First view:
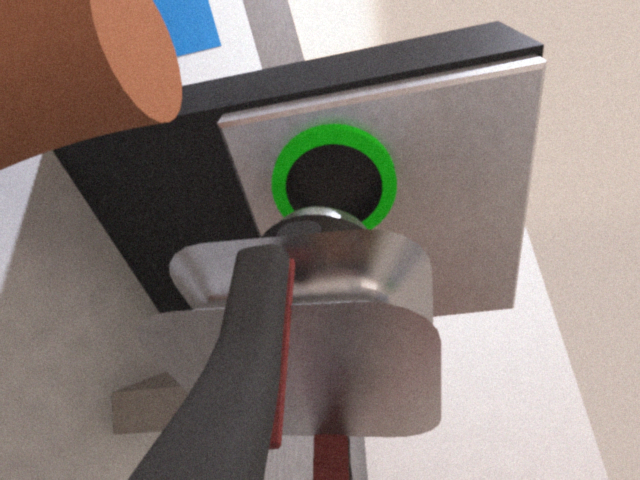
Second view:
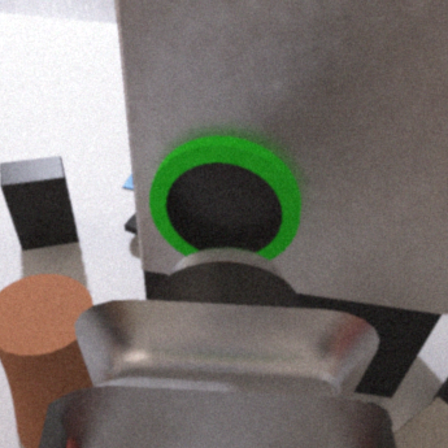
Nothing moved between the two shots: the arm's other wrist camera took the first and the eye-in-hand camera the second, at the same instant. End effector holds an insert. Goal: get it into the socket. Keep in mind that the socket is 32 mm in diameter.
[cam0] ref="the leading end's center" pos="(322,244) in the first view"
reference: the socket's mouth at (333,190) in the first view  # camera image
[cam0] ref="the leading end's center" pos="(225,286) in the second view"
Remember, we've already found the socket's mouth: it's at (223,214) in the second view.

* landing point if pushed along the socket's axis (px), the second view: (238,226)
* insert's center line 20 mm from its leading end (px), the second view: (223,356)
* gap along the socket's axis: 23.1 mm
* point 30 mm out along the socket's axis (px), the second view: (204,294)
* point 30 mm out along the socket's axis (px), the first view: (331,245)
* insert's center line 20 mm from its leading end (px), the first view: (315,299)
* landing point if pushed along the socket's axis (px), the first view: (325,202)

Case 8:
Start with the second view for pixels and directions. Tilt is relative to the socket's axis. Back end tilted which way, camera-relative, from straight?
Away from the camera.

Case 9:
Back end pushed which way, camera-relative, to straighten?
Toward the camera.

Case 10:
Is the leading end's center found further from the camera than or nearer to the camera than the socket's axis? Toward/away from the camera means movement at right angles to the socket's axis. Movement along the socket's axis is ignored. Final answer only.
further

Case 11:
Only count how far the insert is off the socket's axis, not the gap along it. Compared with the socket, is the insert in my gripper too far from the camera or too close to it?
It's too far from the camera.
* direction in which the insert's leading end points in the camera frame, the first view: [0.09, -0.71, 0.70]
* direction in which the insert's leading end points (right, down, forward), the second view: [0.04, -0.82, 0.57]

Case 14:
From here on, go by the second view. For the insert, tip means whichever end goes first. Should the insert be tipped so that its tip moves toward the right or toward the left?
Its tip should move toward the right.

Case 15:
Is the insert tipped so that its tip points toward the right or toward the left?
Its tip points toward the left.
